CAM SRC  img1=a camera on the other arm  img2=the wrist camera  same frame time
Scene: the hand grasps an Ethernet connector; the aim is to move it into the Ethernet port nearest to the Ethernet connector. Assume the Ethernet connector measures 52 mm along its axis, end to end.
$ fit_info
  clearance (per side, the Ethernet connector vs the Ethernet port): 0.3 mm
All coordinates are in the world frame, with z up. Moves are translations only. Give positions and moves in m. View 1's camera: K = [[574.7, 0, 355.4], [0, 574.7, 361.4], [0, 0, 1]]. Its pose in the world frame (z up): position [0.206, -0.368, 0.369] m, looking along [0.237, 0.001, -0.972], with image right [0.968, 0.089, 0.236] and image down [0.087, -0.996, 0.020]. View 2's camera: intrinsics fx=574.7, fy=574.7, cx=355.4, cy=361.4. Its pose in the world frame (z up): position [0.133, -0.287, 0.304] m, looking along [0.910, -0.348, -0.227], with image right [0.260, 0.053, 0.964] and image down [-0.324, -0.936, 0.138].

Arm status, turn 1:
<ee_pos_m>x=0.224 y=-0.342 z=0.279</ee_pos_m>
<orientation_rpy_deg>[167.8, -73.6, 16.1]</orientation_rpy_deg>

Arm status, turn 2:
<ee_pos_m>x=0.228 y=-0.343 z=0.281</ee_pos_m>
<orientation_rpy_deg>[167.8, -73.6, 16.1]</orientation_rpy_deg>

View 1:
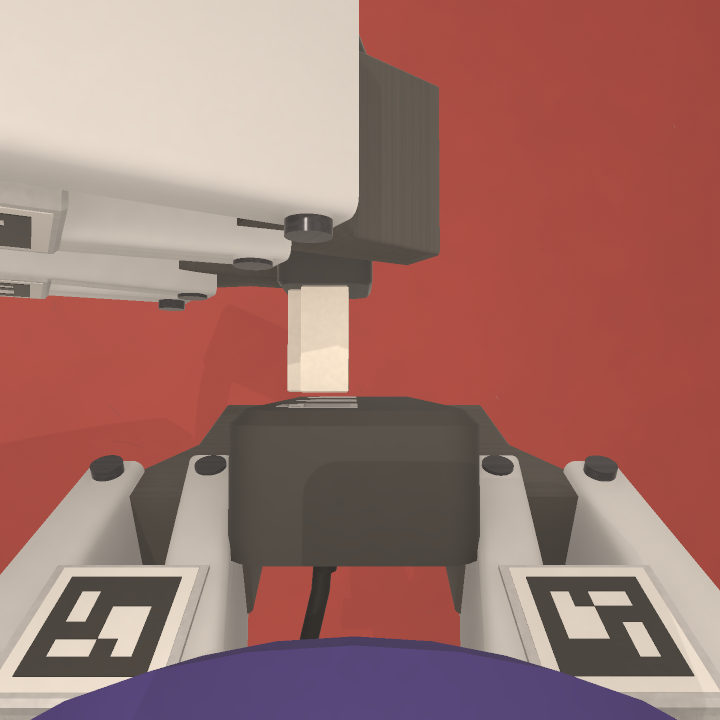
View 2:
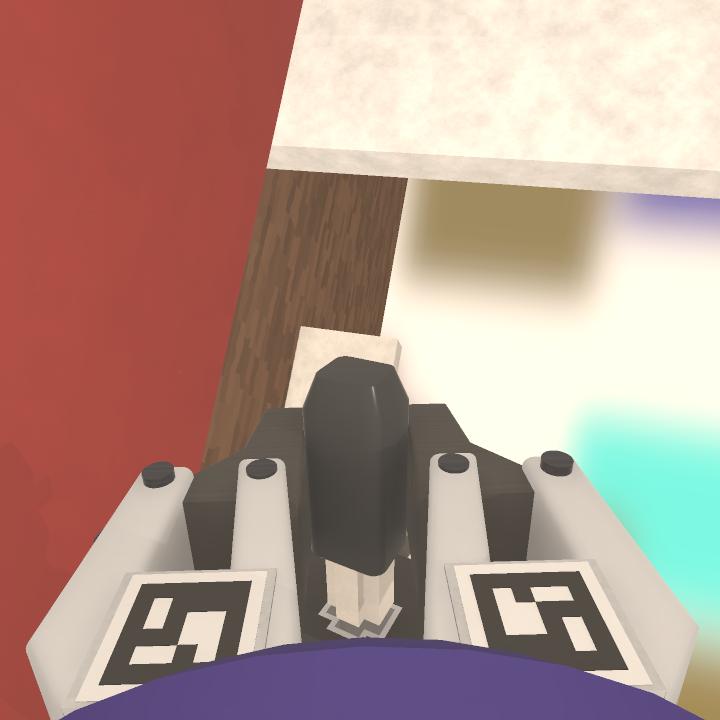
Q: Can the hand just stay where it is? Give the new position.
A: x=0.228 y=-0.343 z=0.281
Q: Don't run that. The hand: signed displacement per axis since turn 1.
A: x=0.004 y=-0.001 z=0.002
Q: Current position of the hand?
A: x=0.228 y=-0.343 z=0.281
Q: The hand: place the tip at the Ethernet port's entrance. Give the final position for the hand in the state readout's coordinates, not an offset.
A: x=0.228 y=-0.345 z=0.281
